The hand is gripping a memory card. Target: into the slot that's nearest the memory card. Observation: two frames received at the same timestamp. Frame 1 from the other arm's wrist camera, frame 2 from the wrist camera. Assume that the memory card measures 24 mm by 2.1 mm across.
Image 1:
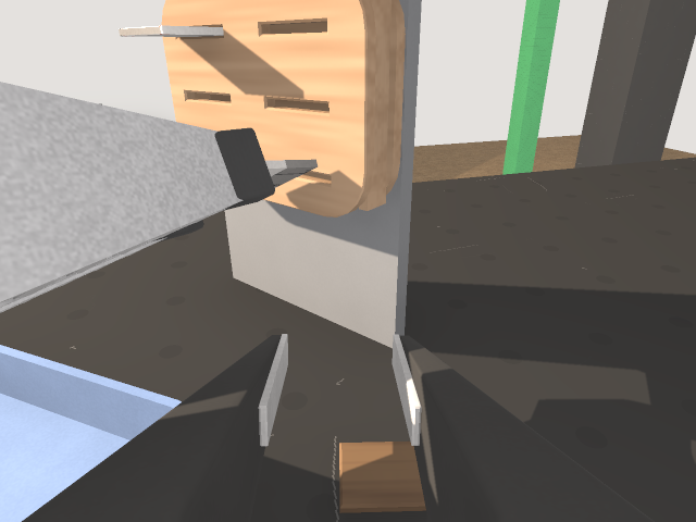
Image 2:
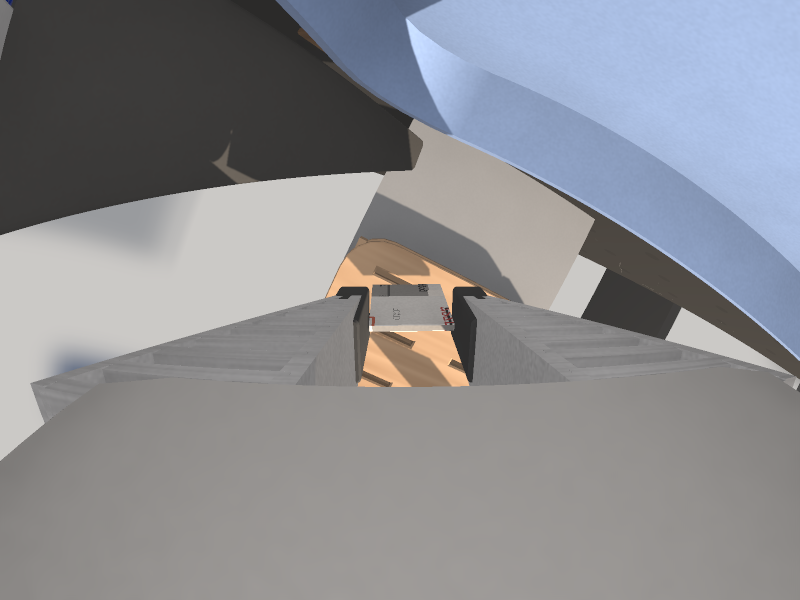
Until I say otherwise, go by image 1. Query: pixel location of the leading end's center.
(291, 176)
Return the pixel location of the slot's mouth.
(298, 174)
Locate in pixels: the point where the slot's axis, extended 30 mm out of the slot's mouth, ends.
(214, 198)
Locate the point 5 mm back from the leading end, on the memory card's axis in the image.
(277, 177)
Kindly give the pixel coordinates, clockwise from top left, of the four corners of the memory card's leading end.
(267, 184), (316, 159), (318, 166), (269, 191)
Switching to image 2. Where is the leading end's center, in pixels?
(406, 286)
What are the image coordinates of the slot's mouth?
(406, 285)
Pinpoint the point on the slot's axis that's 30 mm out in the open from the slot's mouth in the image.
(410, 305)
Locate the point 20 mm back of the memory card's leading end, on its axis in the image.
(409, 310)
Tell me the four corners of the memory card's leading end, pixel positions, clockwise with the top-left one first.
(372, 284), (440, 283), (439, 289), (372, 289)
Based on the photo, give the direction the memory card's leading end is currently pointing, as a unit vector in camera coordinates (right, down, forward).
[-0.03, -0.40, 0.92]
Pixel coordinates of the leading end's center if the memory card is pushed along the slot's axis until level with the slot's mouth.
(406, 285)
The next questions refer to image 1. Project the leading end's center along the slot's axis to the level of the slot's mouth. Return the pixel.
(298, 174)
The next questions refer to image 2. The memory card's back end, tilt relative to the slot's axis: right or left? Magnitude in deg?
0°
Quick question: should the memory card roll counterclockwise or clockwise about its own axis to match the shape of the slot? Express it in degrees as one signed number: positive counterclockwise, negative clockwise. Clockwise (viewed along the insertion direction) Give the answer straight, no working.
-26
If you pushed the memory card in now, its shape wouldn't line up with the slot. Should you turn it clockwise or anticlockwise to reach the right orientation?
Turn it clockwise.
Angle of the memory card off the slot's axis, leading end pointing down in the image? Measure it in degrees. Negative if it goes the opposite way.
-10
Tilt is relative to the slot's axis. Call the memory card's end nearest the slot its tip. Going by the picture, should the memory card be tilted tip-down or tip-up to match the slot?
tip-down
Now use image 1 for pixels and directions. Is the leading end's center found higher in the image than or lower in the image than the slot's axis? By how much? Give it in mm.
0.0 mm
